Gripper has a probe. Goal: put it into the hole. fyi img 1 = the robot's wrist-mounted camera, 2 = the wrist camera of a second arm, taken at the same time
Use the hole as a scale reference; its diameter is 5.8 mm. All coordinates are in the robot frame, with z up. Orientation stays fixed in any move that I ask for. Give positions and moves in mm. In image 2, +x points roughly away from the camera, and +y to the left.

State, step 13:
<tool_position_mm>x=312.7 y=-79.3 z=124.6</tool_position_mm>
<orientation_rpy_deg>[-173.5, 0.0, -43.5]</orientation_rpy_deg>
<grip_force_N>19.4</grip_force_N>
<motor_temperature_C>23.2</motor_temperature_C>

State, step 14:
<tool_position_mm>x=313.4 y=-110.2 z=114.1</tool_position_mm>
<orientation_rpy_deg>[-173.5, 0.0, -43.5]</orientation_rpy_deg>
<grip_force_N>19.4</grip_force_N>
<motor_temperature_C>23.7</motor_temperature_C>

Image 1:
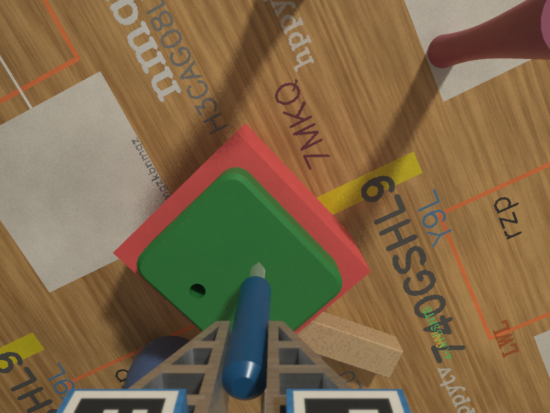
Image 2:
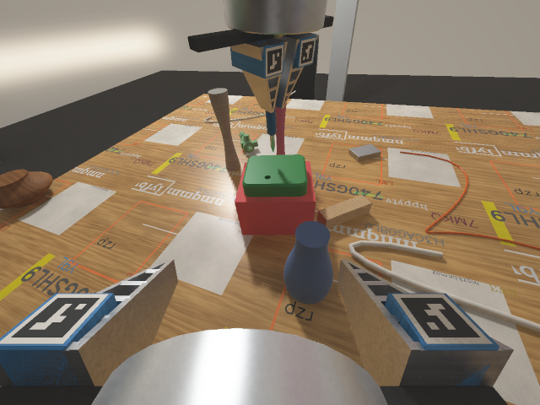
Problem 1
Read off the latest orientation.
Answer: [-173.5, 0.0, -43.5]
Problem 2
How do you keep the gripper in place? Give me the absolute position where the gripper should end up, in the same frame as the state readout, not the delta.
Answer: x=313.4 y=-110.2 z=114.1
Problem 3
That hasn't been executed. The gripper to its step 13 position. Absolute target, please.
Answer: x=312.7 y=-79.3 z=124.6
